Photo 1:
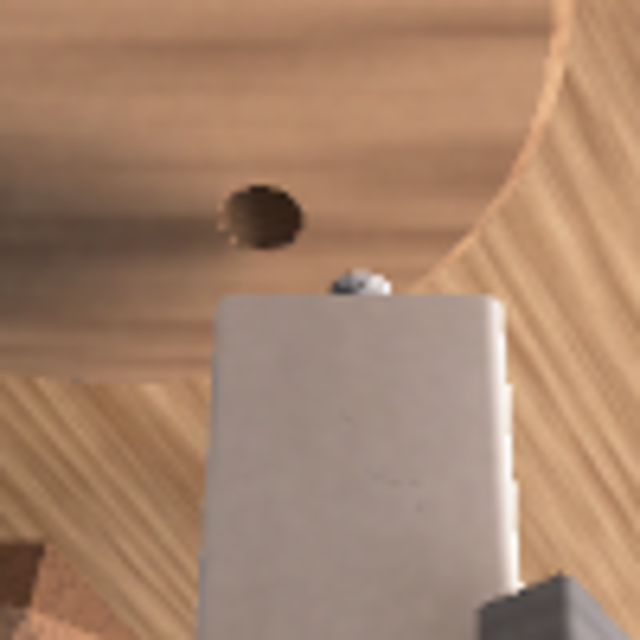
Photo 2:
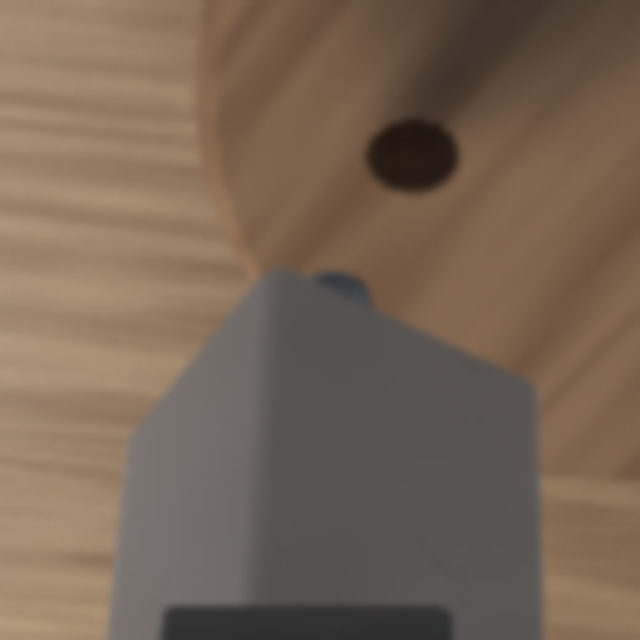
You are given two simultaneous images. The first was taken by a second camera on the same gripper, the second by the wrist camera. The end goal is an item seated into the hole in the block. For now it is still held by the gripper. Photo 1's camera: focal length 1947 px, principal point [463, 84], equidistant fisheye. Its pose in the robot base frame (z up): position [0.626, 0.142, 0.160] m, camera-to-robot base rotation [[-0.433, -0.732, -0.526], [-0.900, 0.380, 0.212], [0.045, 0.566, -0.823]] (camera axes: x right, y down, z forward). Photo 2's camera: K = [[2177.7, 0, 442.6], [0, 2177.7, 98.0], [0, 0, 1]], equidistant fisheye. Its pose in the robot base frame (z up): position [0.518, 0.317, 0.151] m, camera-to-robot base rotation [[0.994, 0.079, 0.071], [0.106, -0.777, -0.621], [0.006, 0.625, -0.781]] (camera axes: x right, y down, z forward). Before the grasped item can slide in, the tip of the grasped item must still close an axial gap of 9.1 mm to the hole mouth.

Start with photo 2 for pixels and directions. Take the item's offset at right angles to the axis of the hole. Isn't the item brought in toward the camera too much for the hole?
No
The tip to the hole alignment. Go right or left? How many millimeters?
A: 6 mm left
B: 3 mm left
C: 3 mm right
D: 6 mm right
D
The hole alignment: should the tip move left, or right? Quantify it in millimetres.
right, 6 mm
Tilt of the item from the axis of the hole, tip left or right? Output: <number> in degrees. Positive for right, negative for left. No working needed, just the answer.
0.0
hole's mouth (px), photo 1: [261, 219]
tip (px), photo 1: [360, 294]
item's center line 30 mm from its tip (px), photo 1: [359, 538]
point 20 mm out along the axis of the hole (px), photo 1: [253, 362]
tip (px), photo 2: [334, 295]
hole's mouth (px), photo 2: [414, 157]
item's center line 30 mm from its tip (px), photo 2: [322, 585]
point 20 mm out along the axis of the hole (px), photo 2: [413, 329]
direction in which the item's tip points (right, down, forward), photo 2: [-0.01, -0.62, 0.78]
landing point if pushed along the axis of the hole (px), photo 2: [338, 220]
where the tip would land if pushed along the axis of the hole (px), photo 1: [359, 232]
